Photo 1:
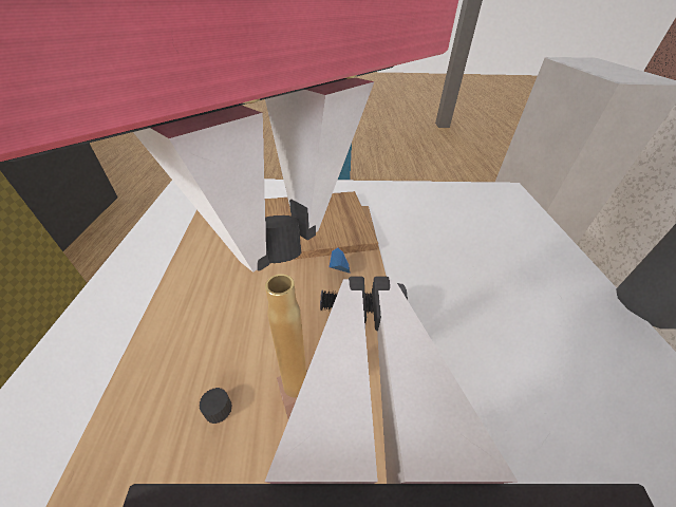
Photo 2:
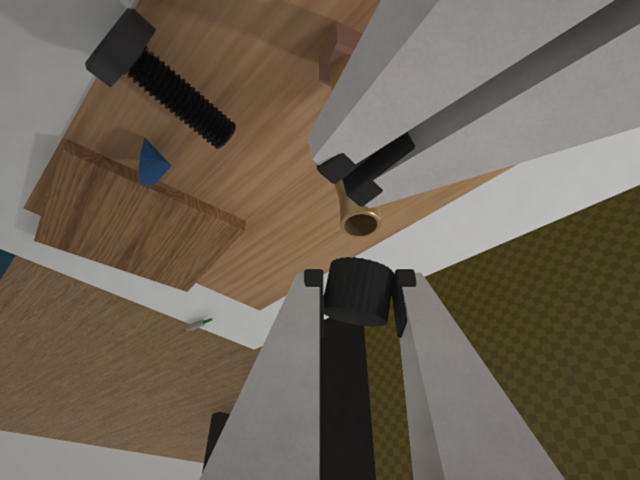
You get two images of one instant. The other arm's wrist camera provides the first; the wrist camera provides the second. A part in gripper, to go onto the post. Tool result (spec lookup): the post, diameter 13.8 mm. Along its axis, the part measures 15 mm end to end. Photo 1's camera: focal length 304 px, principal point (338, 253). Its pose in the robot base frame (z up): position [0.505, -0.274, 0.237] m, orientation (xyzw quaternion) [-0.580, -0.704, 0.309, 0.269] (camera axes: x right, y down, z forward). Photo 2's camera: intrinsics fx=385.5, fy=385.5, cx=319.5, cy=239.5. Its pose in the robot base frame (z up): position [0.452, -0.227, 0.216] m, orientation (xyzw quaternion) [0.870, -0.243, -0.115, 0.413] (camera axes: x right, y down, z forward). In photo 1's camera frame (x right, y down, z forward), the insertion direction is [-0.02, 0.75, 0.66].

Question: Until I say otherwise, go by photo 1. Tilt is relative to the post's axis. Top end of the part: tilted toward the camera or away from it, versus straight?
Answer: Away

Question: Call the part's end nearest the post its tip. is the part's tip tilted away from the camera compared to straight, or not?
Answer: no

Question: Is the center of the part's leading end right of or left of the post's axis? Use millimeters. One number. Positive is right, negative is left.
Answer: 1.6

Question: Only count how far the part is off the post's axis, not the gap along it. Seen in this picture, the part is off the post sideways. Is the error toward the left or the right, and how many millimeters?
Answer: Toward the right, 1.6 mm

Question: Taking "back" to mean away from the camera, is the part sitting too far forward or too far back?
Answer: too far forward

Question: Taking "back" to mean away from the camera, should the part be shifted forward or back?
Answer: back
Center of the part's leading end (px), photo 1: (278, 254)
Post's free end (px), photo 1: (279, 284)
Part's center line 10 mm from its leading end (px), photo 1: (276, 232)
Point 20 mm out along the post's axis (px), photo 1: (274, 252)
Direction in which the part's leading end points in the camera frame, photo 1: [0.05, 0.93, 0.38]
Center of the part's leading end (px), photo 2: (361, 269)
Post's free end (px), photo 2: (360, 225)
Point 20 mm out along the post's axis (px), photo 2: (365, 274)
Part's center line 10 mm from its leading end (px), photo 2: (356, 301)
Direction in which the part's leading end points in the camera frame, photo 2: [0.20, -0.90, 0.38]
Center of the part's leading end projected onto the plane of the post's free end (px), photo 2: (358, 222)
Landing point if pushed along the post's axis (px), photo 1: (283, 284)
